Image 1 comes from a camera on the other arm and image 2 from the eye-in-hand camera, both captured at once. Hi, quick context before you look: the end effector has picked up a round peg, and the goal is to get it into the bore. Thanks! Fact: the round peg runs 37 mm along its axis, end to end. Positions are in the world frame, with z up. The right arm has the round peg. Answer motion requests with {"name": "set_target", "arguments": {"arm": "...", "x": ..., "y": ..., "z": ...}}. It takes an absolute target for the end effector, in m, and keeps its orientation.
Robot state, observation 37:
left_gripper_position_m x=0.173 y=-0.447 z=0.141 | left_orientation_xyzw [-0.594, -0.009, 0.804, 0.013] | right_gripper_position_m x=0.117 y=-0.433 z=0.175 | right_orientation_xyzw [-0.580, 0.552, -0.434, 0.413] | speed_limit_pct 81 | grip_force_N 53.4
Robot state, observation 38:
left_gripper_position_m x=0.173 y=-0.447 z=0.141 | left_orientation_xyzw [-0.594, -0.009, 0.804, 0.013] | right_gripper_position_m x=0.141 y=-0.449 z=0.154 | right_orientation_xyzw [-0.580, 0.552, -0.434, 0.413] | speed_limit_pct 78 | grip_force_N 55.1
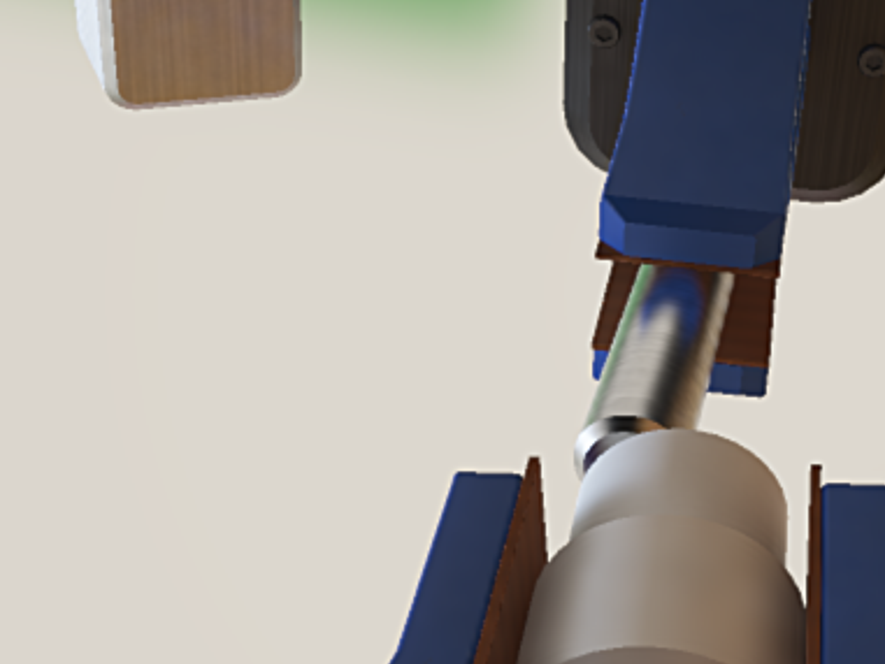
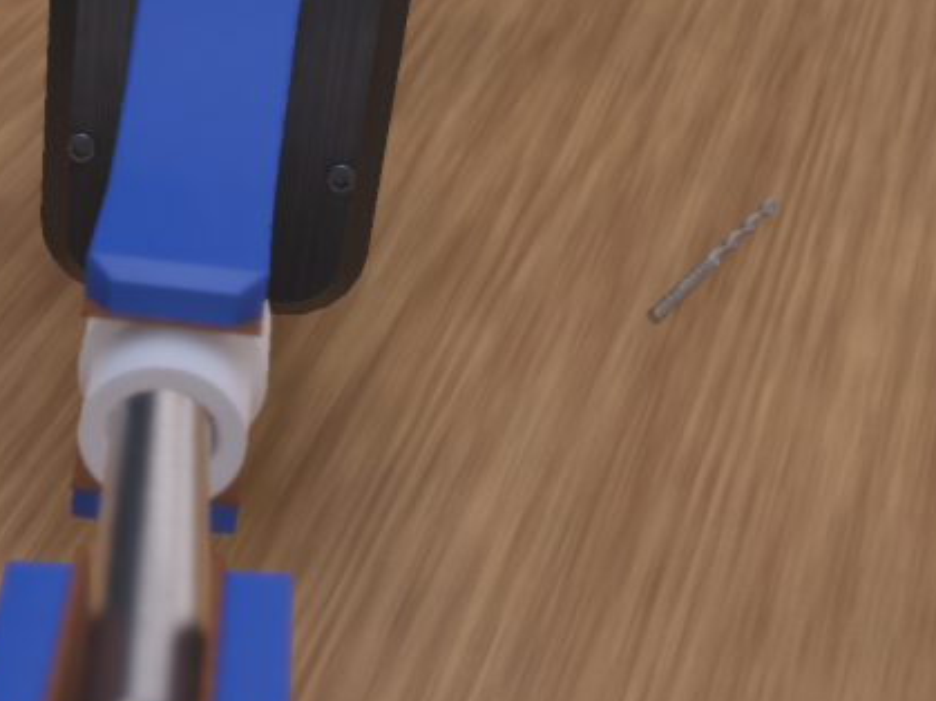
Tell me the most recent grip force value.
55.1 N
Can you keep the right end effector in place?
{"name": "set_target", "arguments": {"arm": "right", "x": 0.141, "y": -0.449, "z": 0.154}}
